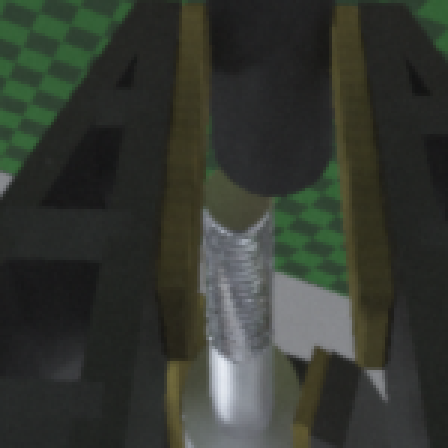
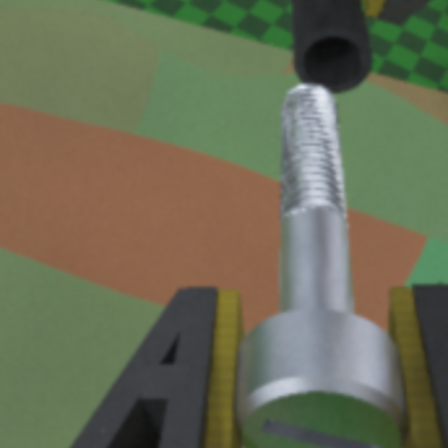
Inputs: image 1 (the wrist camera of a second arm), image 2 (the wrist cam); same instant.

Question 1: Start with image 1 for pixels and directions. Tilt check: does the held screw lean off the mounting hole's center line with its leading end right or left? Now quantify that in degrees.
1 deg right
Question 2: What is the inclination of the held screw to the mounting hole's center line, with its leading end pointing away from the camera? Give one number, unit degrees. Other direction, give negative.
-1
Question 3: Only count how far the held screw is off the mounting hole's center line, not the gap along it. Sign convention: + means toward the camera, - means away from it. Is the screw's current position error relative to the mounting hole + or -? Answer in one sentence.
The error is -.
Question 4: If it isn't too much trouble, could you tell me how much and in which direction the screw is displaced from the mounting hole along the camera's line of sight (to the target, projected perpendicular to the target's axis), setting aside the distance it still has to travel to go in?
1 mm away from the camera
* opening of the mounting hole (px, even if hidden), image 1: (271, 137)
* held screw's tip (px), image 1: (237, 195)
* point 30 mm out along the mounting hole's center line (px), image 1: (274, 322)
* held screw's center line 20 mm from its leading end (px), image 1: (240, 309)
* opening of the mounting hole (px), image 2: (333, 61)
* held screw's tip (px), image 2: (309, 105)
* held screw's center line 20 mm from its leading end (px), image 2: (312, 211)
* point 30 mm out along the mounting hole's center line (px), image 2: (349, 204)
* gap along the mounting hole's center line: 11 mm
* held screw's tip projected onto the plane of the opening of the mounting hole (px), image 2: (306, 62)
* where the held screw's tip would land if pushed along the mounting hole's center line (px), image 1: (234, 124)
